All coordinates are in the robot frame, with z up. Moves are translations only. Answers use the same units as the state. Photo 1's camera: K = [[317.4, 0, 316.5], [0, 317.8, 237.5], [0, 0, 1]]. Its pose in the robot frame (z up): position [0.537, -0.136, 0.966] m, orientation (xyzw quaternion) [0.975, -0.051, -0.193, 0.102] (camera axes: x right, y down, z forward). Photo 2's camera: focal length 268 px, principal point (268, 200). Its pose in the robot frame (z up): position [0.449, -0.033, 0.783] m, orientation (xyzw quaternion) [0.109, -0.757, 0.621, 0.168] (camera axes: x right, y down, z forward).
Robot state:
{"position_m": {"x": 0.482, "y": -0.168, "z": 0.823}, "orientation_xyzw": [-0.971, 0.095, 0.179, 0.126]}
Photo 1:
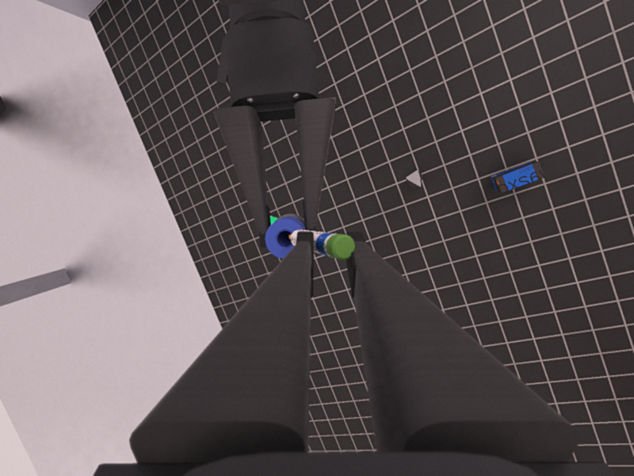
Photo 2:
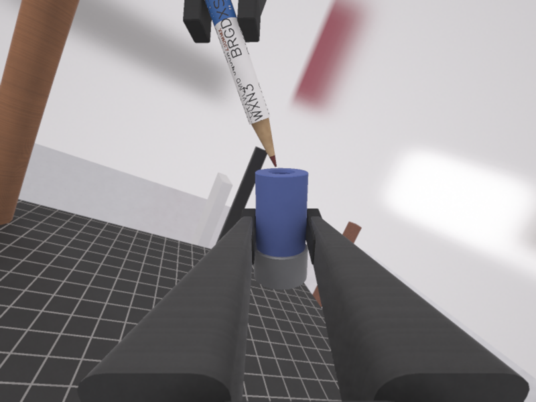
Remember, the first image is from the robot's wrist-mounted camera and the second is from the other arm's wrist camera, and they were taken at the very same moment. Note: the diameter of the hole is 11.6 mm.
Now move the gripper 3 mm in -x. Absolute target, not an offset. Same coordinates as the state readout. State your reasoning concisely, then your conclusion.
Now at {"x": 0.482, "y": -0.168, "z": 0.823}
Move by {"x": -0.003, "y": 0.000, "z": 0.000}
x: 0.482 - 0.003 = 0.479
y: -0.168 + 0.000 = -0.168
z: 0.823 + 0.000 = 0.823
Answer: {"x": 0.479, "y": -0.168, "z": 0.823}

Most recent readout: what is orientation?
[-0.971, 0.095, 0.179, 0.126]
